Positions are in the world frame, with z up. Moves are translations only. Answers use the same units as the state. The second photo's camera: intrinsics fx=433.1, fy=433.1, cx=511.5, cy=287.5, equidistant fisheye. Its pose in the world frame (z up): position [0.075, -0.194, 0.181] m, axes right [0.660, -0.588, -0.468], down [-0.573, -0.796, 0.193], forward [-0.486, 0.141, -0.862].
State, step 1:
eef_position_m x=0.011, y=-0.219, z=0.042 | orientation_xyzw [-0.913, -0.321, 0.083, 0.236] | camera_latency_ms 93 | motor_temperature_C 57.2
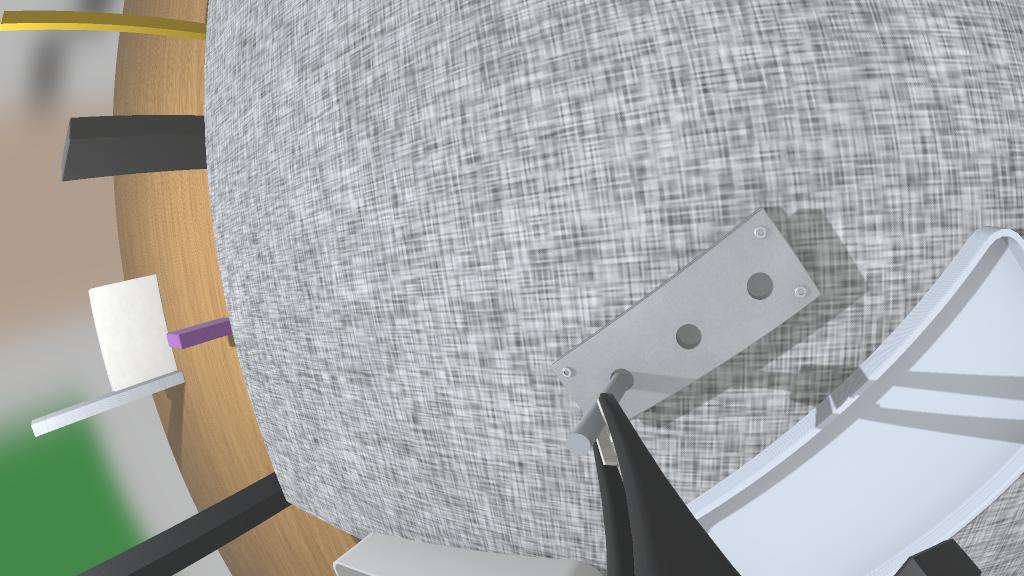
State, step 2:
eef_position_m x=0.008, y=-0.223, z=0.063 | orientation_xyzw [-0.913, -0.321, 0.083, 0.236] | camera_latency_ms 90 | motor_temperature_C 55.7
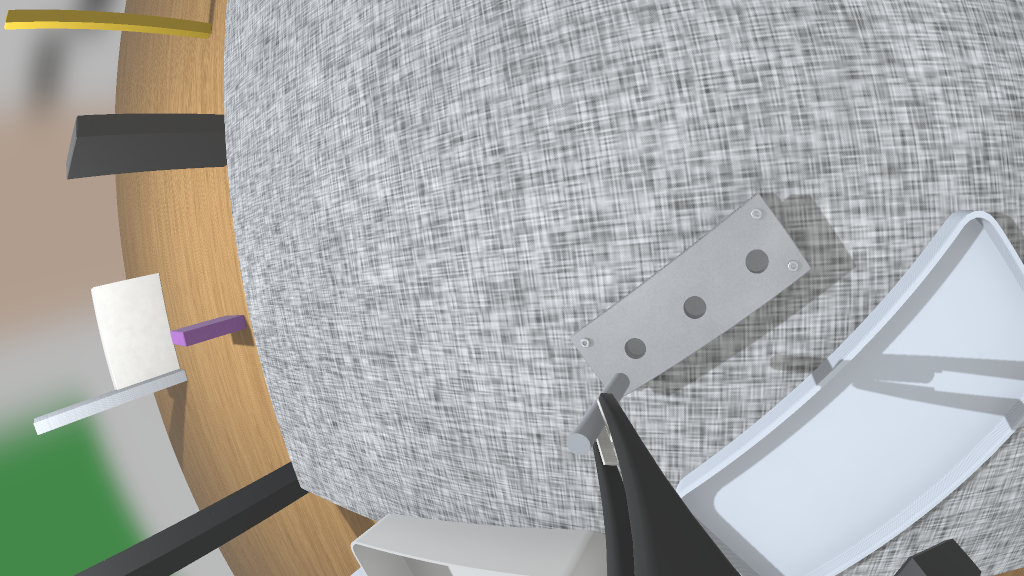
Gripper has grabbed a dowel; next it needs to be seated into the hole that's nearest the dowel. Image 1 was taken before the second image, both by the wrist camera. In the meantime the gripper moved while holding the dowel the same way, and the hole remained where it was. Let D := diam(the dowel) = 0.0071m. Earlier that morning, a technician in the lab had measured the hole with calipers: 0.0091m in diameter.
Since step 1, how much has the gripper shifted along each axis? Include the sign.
x=-0.003, y=-0.004, z=0.021
